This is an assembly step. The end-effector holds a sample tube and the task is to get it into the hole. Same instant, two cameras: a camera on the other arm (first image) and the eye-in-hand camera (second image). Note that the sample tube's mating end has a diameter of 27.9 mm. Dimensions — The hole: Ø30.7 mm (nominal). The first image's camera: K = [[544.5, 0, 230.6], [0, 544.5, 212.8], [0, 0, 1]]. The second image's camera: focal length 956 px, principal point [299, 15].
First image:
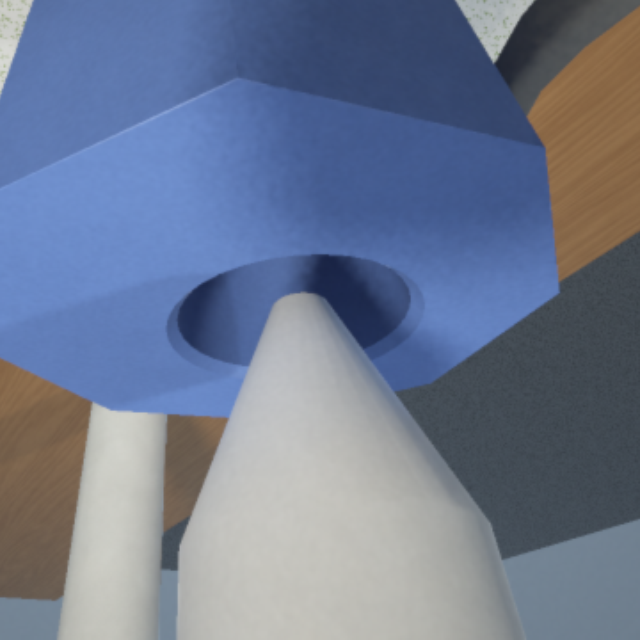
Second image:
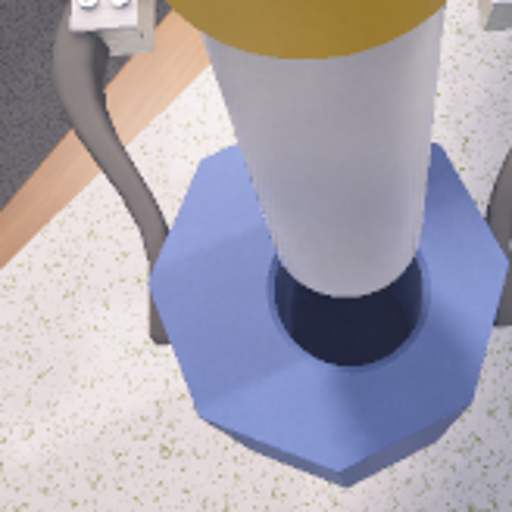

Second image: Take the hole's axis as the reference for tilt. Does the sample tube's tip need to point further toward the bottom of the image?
No

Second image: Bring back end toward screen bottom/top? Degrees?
Toward screen bottom, 2°

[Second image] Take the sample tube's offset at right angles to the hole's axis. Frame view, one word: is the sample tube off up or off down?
up
